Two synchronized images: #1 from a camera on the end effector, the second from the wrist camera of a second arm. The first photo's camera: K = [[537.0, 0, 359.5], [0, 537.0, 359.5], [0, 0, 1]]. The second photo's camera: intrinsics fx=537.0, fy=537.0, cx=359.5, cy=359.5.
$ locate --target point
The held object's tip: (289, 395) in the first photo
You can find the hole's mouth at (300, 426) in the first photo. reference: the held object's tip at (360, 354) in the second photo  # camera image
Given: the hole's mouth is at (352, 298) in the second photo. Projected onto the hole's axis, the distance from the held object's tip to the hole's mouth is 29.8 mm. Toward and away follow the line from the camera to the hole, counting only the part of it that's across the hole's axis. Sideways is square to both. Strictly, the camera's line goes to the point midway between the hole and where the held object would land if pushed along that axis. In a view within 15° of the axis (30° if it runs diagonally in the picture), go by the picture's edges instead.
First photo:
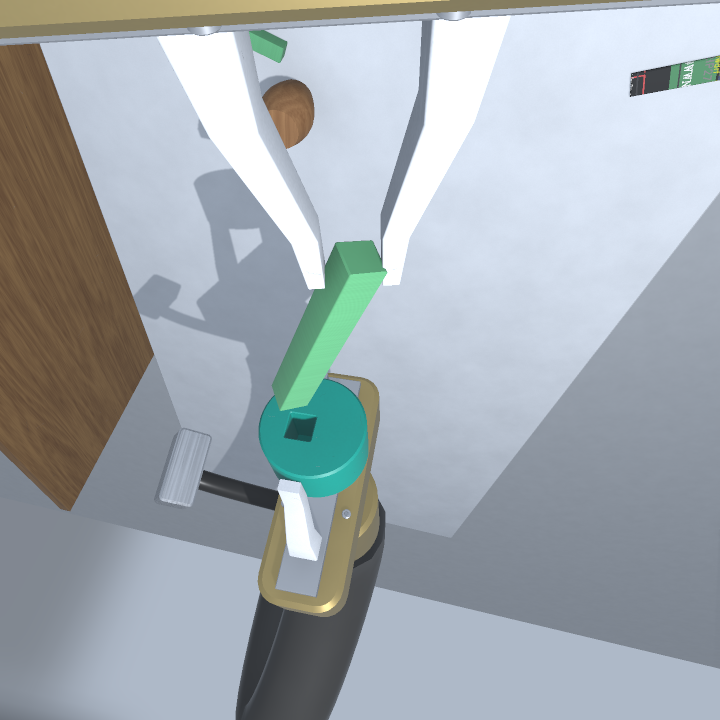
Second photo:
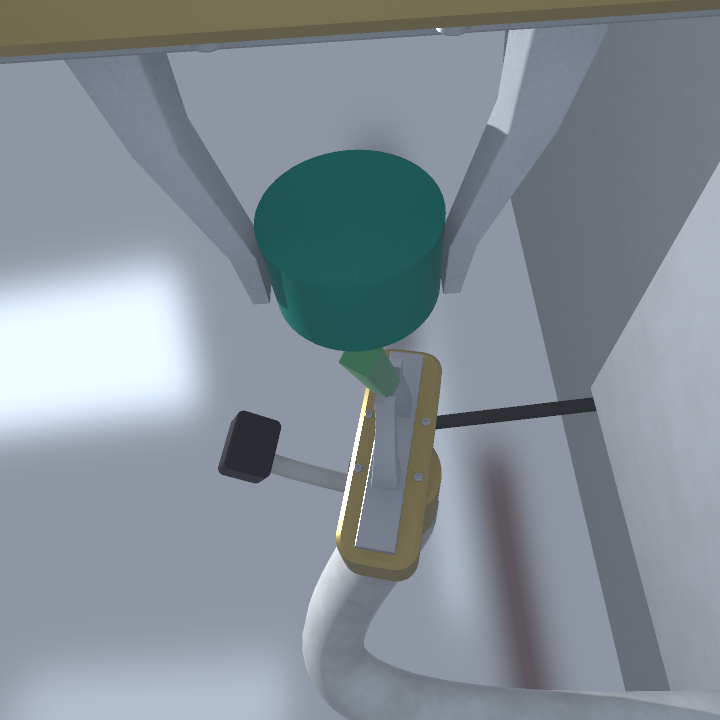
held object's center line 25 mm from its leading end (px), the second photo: (370, 366)

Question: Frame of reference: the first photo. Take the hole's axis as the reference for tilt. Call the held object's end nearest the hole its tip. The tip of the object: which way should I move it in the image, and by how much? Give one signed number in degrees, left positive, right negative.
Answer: -20.8°

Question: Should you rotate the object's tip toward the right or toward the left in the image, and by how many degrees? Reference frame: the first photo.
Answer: Toward the right, 20.8°

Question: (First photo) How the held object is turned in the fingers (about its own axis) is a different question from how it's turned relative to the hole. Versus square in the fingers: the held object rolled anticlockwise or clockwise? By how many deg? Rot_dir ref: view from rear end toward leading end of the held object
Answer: 19.8 degrees anticlockwise
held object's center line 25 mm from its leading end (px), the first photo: (306, 363)
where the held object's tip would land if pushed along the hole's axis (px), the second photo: (352, 298)

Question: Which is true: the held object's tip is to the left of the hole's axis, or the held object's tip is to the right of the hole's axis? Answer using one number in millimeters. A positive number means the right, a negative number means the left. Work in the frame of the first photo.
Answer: -0.1

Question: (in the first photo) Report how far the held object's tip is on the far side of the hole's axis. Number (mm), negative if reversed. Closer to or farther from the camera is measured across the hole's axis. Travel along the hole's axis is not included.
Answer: -0.1

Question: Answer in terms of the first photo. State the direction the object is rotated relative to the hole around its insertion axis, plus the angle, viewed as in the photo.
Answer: counterclockwise, 32.2°

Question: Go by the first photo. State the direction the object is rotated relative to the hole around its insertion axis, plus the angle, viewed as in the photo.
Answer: counterclockwise, 32.2°
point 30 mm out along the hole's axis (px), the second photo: (360, 354)
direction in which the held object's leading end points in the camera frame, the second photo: [-0.15, -0.17, -0.97]
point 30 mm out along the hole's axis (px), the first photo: (289, 394)
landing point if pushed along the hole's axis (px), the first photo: (300, 426)
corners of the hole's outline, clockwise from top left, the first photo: (290, 412), (316, 416), (310, 441), (283, 436)
